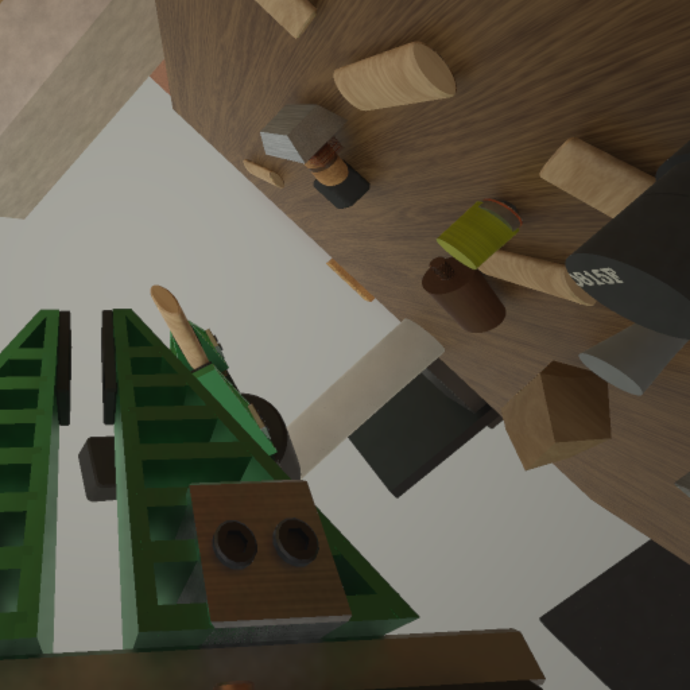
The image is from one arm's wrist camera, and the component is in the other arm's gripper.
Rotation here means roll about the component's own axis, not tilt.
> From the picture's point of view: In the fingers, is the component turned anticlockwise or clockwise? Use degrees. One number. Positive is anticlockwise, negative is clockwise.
11
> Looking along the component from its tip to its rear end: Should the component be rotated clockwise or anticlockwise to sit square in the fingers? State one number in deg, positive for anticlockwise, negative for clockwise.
-11
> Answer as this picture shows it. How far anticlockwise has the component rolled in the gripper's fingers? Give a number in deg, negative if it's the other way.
11
